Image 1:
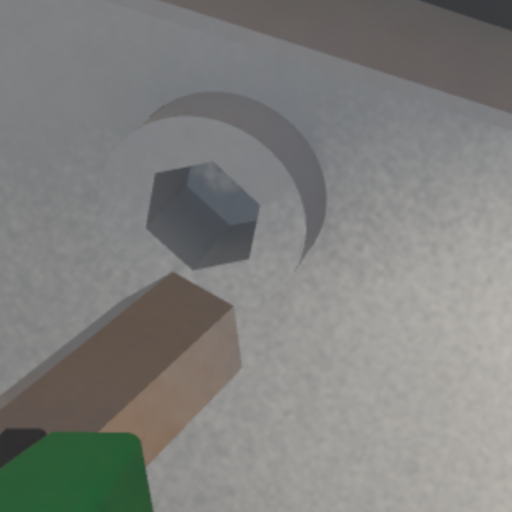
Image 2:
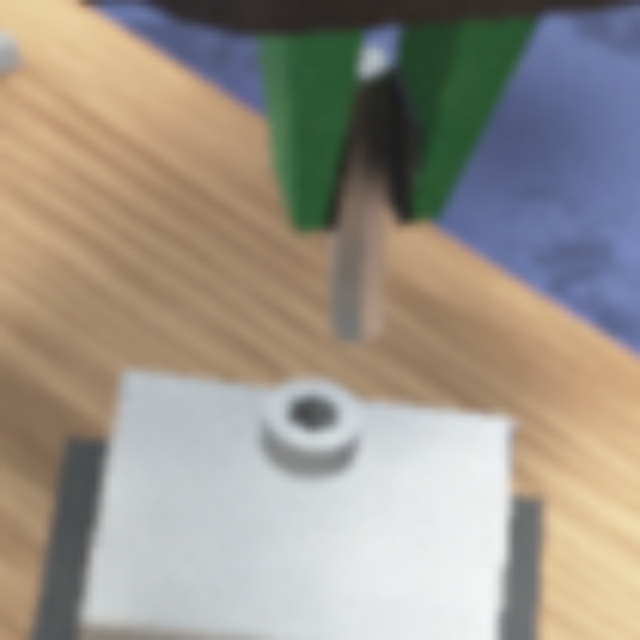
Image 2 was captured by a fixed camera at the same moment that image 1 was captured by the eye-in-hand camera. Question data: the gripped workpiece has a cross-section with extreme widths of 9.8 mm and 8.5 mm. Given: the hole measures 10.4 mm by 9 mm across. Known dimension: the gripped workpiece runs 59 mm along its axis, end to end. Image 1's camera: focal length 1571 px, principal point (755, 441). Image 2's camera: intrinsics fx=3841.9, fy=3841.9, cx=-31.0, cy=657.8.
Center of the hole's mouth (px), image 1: (202, 216)
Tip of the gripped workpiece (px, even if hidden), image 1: (185, 331)
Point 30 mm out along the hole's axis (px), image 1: (74, 359)
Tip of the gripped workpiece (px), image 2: (355, 328)
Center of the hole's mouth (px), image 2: (313, 413)
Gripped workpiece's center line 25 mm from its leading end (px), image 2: (357, 218)
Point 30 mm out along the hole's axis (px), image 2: (332, 288)
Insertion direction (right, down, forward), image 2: [-0.04, 0.67, 0.74]
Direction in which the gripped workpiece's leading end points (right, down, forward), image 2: [0.06, 0.68, 0.73]
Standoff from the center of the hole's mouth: 21.5 mm
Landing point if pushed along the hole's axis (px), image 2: (341, 417)
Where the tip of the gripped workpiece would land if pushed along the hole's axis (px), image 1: (261, 233)

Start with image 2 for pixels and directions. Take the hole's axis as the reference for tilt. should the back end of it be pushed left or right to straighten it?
right

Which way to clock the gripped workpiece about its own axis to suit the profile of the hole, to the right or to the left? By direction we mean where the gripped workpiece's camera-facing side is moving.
Left

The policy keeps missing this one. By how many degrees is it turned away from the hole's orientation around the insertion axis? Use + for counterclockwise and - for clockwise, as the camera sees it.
18°
